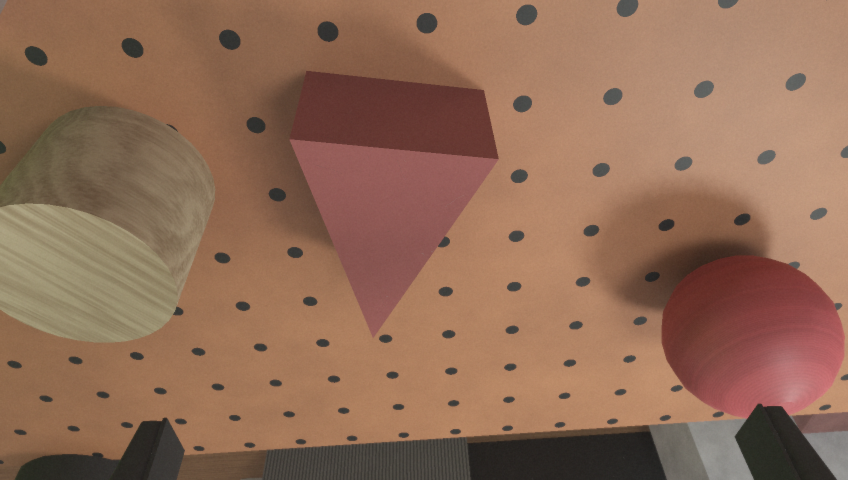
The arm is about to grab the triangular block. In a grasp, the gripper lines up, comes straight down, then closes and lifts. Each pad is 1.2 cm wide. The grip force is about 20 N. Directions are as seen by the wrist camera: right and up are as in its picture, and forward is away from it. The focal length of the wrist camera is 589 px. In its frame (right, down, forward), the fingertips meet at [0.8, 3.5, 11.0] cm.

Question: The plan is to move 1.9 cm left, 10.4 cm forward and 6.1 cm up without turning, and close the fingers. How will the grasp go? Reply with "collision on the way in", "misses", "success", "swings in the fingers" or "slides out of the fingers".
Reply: success

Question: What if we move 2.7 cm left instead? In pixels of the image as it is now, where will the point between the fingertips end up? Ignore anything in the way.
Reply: [319, 427]

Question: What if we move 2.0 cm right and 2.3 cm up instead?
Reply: [573, 303]
